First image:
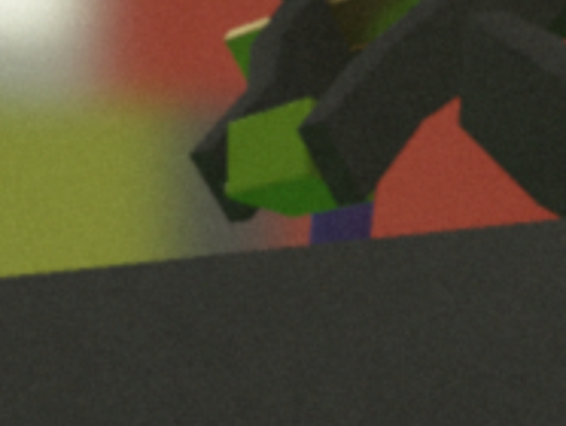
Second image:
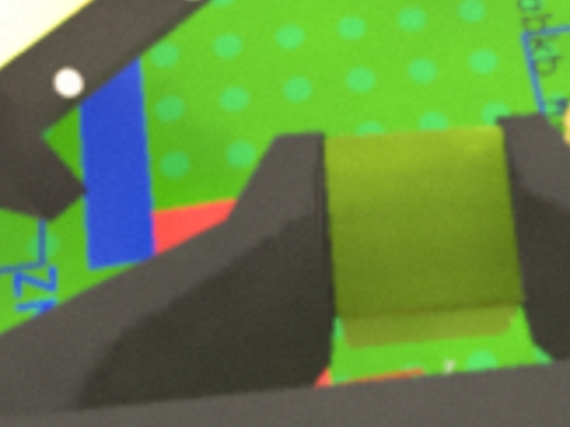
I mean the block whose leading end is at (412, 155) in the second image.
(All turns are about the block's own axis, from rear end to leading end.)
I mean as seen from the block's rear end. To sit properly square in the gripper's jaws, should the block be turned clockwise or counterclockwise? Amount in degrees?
3° counterclockwise
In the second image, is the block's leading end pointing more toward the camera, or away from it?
away
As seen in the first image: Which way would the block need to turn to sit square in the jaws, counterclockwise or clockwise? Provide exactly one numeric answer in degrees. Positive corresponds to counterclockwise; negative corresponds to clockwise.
-3
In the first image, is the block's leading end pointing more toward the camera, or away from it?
toward
